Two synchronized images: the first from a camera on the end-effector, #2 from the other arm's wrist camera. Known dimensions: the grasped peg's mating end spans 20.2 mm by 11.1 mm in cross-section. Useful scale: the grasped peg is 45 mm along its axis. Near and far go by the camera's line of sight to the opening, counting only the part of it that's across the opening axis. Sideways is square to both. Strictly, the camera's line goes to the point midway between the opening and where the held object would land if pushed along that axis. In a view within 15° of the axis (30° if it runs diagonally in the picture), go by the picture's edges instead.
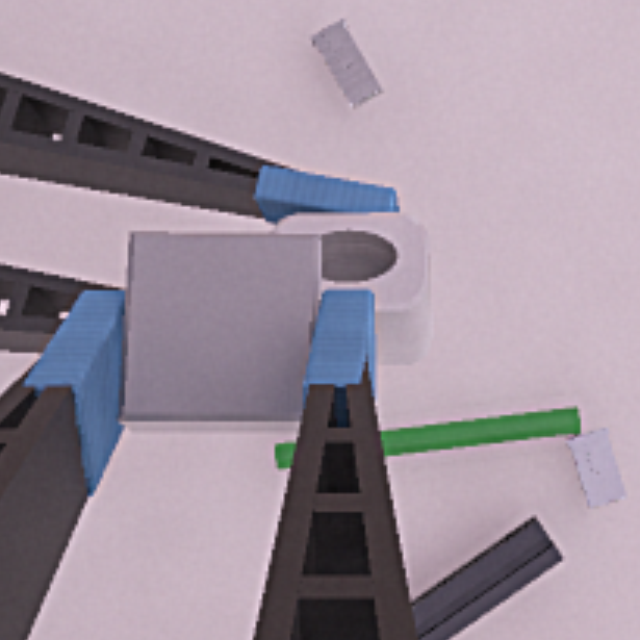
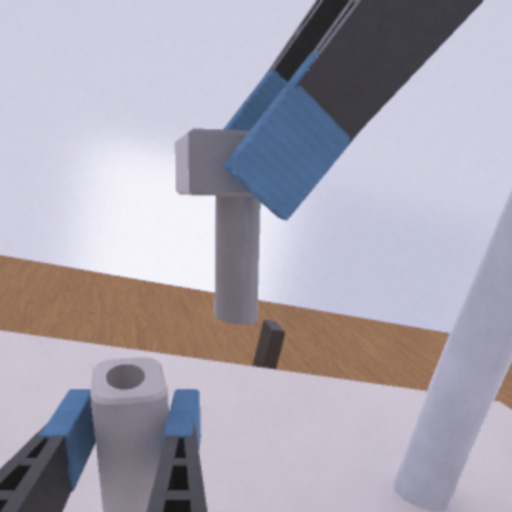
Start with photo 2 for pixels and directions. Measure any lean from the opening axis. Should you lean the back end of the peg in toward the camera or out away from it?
toward
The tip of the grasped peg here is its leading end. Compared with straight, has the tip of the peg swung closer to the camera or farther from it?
closer
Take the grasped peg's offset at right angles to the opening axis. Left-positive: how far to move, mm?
31.3 mm
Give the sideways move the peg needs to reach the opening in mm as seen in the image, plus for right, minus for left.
-31.3 mm
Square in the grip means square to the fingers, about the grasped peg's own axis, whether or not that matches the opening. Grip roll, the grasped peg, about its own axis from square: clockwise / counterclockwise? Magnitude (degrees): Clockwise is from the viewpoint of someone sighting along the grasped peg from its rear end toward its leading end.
0°
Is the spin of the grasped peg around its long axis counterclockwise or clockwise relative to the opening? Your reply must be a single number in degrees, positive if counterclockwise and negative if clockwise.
0
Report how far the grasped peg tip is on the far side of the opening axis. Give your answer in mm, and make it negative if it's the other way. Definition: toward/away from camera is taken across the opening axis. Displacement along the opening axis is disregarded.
-13.5
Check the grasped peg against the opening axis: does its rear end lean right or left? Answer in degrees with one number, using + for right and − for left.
2
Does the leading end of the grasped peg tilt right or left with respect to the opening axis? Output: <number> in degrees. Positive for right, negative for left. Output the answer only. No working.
-2
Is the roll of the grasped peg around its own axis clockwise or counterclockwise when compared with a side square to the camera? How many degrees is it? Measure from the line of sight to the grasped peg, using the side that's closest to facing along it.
Counterclockwise, 12°
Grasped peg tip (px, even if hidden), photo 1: (246, 377)
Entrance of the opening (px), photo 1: (348, 256)
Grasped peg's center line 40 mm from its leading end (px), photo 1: (223, 330)
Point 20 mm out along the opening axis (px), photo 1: (340, 223)
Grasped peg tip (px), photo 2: (235, 316)
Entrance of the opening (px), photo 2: (125, 376)
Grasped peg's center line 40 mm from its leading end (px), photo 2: (238, 156)
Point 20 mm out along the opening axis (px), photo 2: (120, 310)
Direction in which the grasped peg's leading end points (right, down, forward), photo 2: [-0.02, 0.96, 0.29]
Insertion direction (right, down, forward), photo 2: [0.00, 0.93, 0.37]
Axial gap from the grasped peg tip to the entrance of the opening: 21.0 mm
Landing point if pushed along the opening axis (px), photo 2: (235, 389)
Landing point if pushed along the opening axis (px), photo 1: (262, 399)
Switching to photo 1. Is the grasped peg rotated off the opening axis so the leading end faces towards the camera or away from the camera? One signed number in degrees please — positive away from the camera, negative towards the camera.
4
